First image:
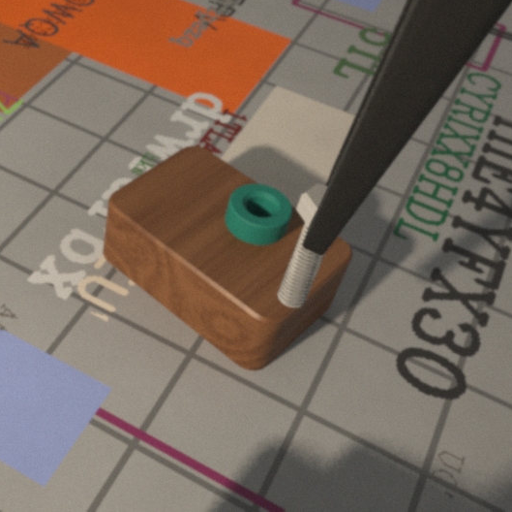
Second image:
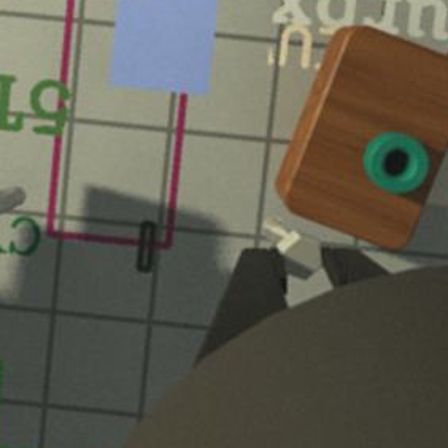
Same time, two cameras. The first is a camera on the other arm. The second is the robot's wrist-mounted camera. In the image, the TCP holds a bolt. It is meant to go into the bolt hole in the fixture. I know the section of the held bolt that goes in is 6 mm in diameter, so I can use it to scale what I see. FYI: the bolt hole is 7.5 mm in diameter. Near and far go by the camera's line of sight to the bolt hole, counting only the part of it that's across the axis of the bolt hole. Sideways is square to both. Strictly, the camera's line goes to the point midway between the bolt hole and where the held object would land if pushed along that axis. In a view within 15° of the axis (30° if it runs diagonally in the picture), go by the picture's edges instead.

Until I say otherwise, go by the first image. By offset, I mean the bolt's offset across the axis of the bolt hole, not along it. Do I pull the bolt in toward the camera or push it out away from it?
Push it out away from the camera, 35 mm.
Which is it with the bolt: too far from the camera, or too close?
Too close to the camera, 35 mm.
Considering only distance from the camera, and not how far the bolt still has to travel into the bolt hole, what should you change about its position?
Move it farther from the camera
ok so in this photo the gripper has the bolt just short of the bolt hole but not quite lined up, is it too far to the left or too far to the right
too far to the right
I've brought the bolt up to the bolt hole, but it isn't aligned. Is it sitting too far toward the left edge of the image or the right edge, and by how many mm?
The right edge, 13 mm
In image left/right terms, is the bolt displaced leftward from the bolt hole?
No
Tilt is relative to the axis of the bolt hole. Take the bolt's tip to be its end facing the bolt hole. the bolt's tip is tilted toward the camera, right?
yes
